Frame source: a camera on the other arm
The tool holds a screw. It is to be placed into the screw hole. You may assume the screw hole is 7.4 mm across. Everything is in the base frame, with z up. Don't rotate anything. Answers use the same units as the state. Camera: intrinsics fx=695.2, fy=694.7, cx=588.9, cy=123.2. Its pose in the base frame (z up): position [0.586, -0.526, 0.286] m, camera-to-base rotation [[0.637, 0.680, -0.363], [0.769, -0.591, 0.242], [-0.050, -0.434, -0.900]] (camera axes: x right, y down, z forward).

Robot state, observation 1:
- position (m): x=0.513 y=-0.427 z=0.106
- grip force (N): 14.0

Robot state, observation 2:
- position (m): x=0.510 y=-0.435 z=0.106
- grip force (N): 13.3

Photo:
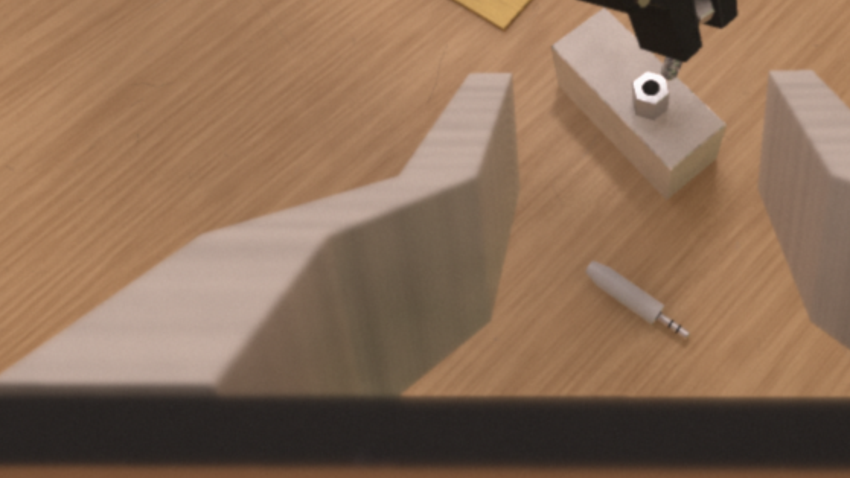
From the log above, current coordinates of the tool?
x=0.510 y=-0.435 z=0.106
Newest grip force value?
13.3 N
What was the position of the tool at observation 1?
x=0.513 y=-0.427 z=0.106
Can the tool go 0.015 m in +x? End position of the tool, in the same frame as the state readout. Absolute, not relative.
x=0.525 y=-0.435 z=0.106
